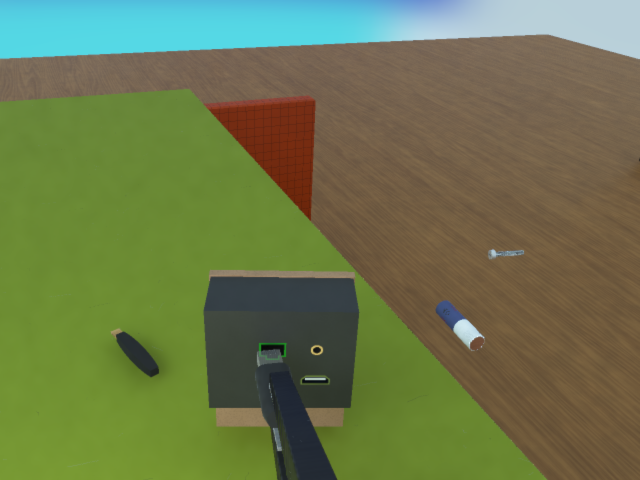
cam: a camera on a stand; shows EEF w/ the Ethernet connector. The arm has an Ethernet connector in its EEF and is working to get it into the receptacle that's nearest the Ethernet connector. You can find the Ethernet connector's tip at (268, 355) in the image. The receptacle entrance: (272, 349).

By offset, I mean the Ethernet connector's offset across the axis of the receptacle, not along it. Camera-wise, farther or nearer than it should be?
Nearer
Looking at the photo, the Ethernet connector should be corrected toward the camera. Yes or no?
No
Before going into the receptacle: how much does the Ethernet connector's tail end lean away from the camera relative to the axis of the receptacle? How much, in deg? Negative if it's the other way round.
-5
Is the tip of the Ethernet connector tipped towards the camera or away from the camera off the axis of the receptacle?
away
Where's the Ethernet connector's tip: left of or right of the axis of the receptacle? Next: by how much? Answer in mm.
left, 2.1 mm
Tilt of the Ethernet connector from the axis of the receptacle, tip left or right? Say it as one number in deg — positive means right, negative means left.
-9
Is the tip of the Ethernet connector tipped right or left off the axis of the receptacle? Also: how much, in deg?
left, 9°
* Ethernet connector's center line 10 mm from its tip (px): (270, 366)
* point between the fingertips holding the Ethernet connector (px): (278, 394)
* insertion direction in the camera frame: [-0.04, -0.48, 0.87]
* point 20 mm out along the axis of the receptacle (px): (271, 375)
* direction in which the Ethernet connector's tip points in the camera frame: [-0.21, -0.40, 0.89]
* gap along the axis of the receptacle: 6.8 mm
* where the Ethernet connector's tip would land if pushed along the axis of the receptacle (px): (268, 346)
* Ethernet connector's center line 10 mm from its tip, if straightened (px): (267, 368)
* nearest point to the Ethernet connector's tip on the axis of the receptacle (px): (272, 358)
